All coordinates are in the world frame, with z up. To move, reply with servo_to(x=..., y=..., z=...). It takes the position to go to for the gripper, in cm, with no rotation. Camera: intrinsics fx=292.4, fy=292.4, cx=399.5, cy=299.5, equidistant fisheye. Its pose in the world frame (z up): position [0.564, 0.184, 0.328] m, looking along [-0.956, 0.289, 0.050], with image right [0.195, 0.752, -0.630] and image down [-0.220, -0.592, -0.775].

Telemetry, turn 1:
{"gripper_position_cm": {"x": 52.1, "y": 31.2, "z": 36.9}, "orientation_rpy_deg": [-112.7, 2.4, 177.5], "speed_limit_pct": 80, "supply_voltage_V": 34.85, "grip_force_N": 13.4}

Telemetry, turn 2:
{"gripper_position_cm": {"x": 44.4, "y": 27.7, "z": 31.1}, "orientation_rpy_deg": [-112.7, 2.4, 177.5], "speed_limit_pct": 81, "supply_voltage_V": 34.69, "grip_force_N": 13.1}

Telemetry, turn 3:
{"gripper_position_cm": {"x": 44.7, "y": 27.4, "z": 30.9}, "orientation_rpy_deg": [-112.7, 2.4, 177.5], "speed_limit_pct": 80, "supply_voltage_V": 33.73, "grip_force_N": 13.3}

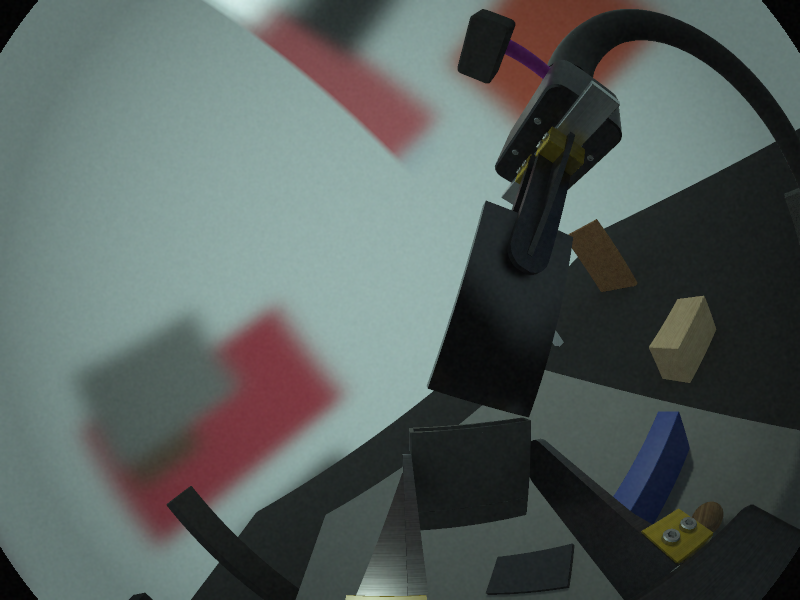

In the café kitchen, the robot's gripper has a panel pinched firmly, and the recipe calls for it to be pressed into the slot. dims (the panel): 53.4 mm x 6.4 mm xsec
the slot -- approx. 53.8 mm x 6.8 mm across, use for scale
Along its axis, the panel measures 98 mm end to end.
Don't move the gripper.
servo_to(x=44.7, y=27.4, z=30.9)

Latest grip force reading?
13.3 N
